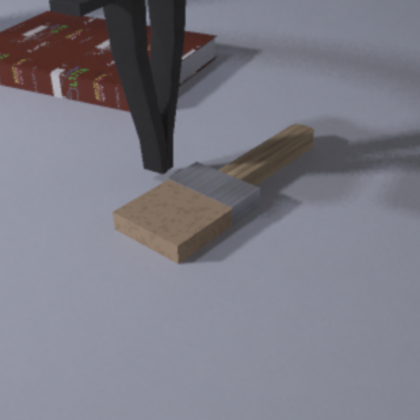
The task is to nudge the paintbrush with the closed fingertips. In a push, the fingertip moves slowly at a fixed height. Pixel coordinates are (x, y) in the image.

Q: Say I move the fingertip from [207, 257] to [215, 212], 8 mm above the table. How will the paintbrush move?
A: It slides, and turns clockwise by about 10° (seen from above).
